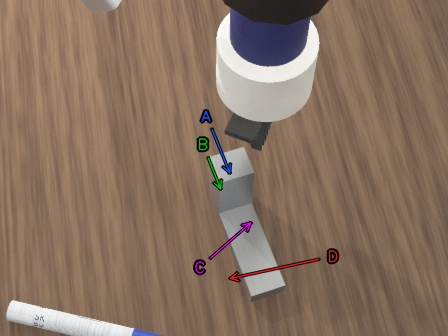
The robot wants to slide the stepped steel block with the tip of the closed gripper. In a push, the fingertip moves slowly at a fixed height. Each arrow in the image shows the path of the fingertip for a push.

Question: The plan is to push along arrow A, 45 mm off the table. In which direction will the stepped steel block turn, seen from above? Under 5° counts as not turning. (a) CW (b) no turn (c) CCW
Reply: b
